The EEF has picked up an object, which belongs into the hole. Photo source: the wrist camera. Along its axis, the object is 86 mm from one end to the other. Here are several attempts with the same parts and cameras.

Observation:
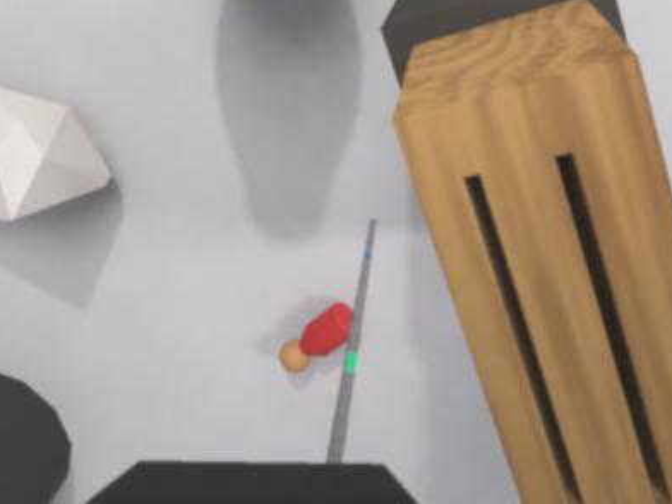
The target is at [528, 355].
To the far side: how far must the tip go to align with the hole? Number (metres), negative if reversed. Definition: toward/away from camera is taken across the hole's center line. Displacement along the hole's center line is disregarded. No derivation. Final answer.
-0.0061

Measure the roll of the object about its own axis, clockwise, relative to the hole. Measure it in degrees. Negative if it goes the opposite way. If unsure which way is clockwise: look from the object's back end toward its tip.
+28

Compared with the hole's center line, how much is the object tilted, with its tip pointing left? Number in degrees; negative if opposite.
+3

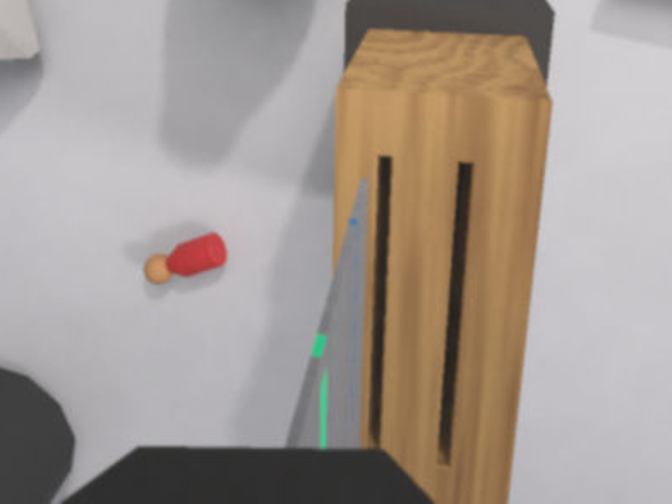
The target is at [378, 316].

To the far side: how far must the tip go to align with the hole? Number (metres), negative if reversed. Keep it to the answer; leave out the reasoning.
+0.0047

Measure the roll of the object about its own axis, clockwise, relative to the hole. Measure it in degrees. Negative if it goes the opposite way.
0

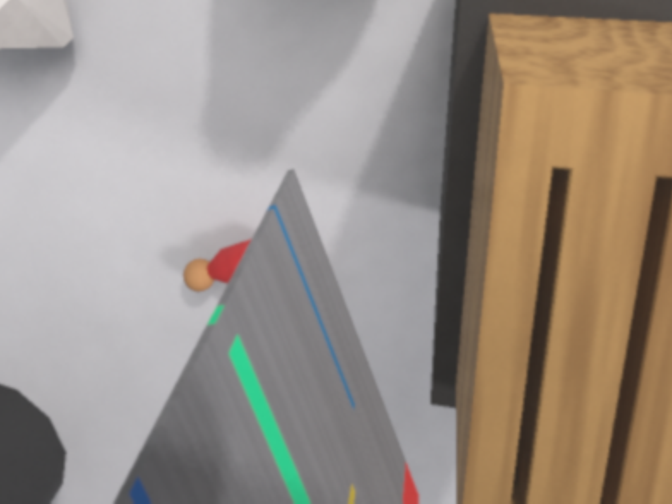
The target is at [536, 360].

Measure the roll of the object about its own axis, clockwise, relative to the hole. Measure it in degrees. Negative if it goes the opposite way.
-20

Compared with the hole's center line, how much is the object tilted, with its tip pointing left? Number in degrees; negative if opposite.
0

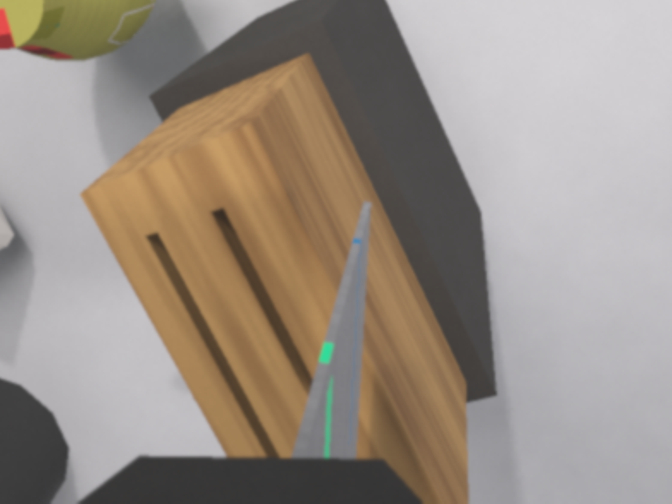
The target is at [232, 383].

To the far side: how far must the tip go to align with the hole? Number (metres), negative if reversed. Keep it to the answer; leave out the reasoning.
+0.0150

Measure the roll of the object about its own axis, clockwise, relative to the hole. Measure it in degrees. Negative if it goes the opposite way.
+27

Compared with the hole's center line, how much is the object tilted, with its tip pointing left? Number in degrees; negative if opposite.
0

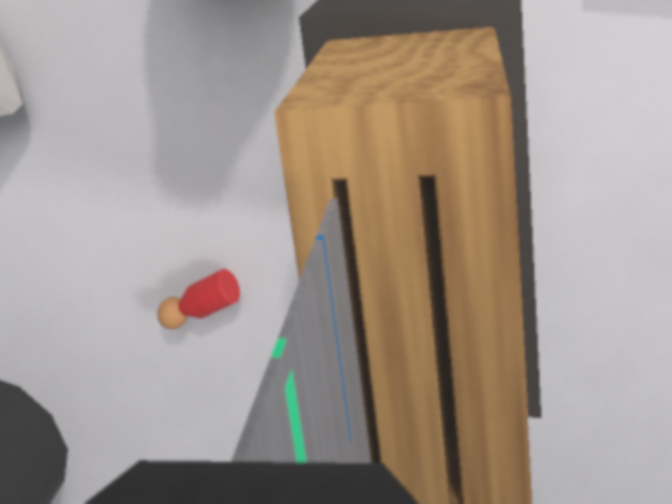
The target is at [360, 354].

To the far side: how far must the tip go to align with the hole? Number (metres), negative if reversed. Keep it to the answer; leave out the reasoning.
0.0000

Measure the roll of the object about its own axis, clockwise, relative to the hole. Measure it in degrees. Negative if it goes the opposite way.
0

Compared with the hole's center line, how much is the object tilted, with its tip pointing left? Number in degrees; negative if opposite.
0

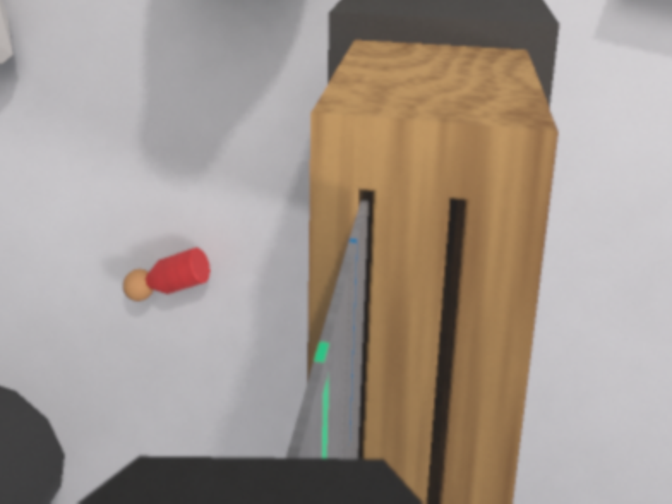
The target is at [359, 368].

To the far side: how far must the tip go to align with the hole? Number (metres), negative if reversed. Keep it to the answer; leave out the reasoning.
0.0000

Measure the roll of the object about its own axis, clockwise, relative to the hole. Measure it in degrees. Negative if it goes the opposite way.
0

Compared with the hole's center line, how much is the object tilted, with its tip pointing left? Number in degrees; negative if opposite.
0

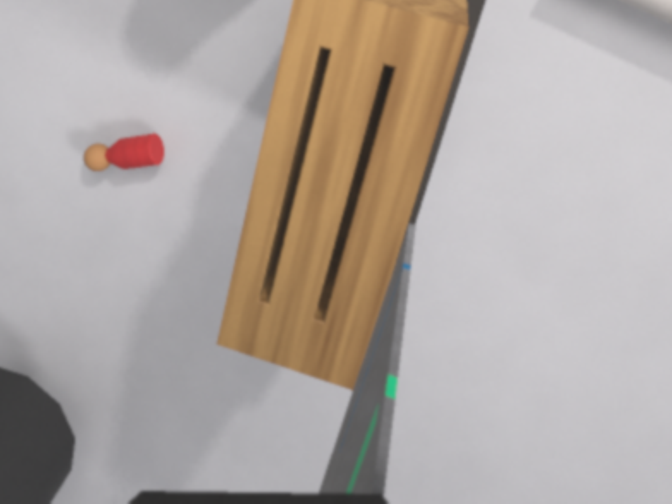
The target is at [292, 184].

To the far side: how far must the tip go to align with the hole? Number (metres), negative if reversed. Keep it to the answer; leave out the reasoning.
-0.0069

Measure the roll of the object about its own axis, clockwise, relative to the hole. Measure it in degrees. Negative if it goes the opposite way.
+1

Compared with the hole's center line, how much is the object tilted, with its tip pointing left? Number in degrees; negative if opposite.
0

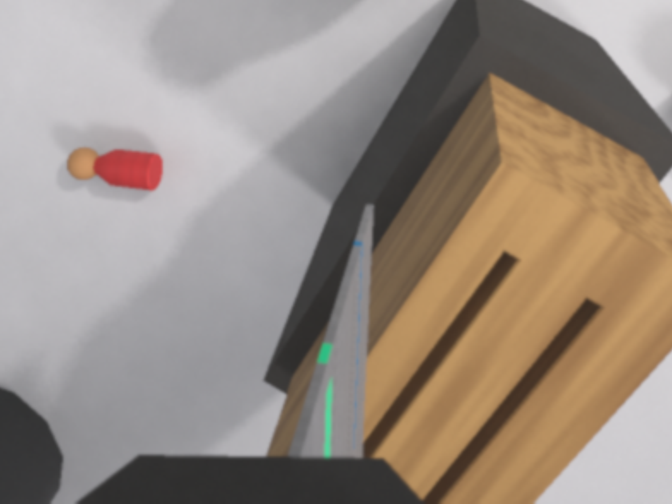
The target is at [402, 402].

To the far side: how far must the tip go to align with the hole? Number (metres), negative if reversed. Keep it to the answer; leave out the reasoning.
+0.0024

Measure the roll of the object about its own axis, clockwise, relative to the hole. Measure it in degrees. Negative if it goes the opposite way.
-27

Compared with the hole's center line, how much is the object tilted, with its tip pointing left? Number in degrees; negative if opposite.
0
